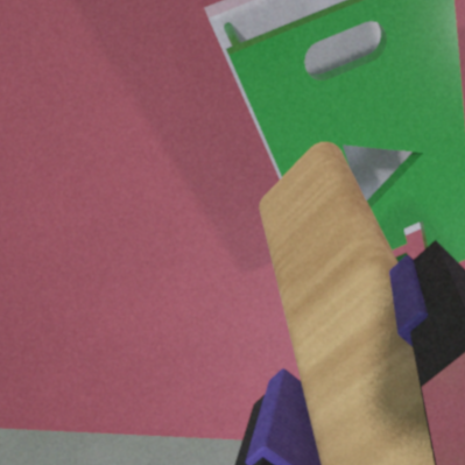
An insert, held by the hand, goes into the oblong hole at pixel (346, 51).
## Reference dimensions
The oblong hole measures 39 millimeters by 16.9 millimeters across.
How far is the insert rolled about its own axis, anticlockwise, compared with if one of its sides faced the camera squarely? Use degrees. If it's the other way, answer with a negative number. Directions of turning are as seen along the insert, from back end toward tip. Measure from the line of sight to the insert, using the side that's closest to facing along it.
29.3

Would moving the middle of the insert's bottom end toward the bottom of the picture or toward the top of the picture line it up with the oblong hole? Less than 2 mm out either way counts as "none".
up

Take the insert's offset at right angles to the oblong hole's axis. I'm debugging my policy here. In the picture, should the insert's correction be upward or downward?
Upward

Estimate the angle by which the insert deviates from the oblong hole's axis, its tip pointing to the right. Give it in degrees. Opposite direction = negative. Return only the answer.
3.2

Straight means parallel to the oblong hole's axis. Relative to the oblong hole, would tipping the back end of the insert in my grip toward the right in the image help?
Yes

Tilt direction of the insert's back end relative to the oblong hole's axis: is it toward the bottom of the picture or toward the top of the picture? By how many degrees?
down, 0.3°

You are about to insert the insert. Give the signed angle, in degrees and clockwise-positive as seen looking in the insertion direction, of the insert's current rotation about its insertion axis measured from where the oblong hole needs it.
-27.4°

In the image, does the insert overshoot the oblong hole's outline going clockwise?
No.
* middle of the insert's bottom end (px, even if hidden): [299, 181]
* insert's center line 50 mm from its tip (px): [336, 282]
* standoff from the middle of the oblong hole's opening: 79.2 mm
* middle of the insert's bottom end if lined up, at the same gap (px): [419, 132]
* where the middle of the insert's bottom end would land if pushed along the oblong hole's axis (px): [255, 88]
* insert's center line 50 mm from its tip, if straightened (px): [346, 279]
